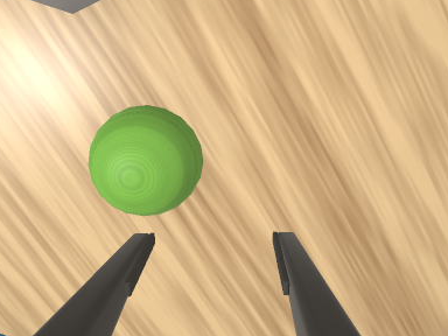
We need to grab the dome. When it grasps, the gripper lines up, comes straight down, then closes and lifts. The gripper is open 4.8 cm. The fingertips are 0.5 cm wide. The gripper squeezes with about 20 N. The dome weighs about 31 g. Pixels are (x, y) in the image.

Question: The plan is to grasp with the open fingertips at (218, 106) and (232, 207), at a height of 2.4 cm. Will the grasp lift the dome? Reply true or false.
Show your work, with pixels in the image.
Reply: Way in: clear.
Between the pads: nothing. They close 2.4 cm to the side of it.
Answer: false
